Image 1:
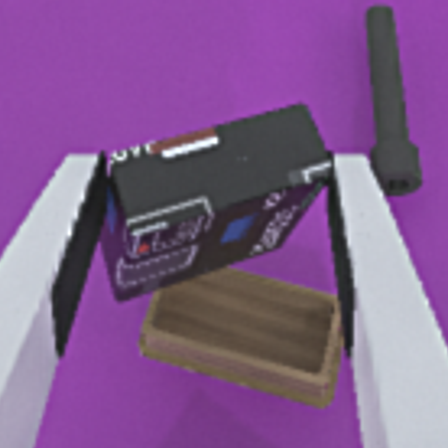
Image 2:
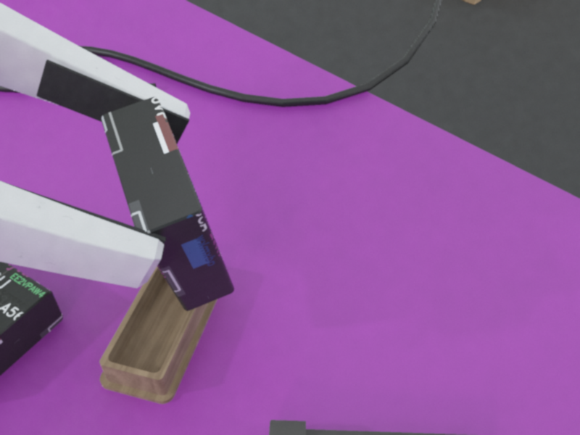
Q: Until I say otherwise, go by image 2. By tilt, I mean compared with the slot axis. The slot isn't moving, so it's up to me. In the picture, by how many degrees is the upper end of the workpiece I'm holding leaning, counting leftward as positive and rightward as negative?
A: 9.5°
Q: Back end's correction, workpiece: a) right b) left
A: a
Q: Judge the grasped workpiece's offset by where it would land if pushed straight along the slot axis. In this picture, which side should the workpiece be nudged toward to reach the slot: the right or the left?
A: It should be nudged toward the left.
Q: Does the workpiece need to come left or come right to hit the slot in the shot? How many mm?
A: Left, 14 mm
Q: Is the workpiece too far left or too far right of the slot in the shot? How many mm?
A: Right, 14 mm
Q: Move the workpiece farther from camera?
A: No
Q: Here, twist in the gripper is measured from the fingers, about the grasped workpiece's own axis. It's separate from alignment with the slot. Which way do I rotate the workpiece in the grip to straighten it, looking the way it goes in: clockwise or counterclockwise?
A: clockwise
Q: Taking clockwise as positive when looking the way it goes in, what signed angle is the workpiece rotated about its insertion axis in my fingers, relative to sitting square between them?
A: -21.3°
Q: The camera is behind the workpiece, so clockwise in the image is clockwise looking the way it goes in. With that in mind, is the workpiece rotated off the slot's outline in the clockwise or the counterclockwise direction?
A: It's rotated off in the counterclockwise direction.
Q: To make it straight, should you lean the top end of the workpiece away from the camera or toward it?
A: away
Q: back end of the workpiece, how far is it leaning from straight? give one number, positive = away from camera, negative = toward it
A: -10.7°
